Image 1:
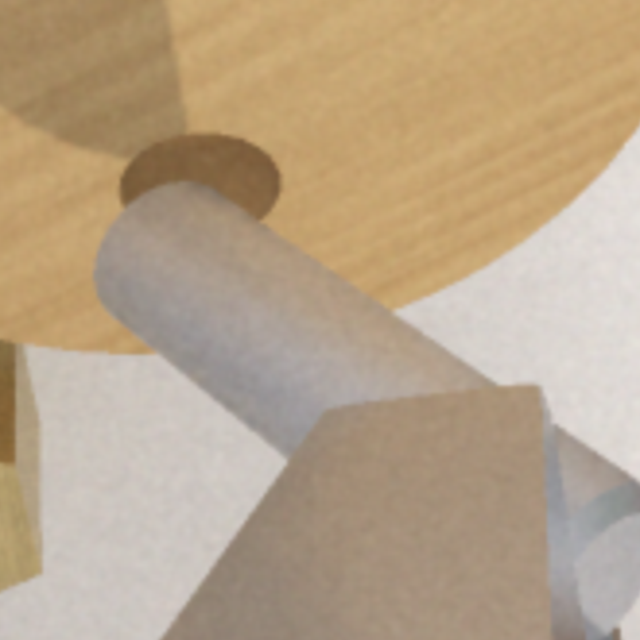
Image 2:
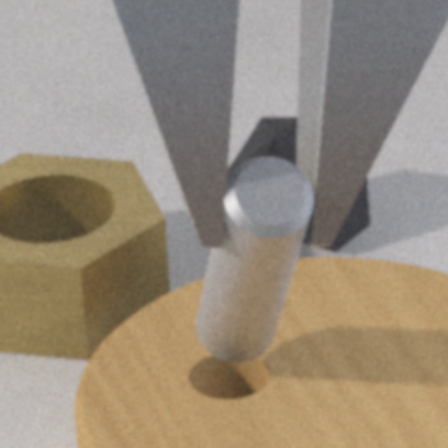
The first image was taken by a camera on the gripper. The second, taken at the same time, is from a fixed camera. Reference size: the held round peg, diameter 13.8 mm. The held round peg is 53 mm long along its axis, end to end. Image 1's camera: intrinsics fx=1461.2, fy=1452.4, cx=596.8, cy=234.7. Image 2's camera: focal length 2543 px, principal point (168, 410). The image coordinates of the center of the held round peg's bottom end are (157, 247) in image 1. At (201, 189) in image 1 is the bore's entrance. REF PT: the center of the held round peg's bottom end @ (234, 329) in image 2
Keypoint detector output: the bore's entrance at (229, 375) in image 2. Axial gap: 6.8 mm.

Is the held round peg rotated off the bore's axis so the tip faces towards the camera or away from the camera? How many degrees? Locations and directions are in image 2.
away, 33°

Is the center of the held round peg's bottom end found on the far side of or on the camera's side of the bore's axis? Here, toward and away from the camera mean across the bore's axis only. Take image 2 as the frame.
far side

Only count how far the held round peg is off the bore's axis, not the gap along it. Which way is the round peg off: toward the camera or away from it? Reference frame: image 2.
Away from the camera, 4.0 mm.
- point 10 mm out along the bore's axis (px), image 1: (210, 272)
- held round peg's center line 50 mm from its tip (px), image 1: (568, 556)
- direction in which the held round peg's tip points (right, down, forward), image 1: [-0.72, -0.41, 0.55]
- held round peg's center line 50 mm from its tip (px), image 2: (267, 202)
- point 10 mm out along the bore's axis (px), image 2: (227, 327)
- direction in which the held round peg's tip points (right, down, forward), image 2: [-0.08, 0.36, 0.93]
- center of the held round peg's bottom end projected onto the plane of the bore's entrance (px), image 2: (236, 362)
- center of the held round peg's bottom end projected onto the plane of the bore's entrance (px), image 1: (153, 190)

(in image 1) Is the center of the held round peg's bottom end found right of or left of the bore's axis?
left

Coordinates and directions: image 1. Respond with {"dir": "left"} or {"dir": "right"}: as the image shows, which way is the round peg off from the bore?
{"dir": "left"}
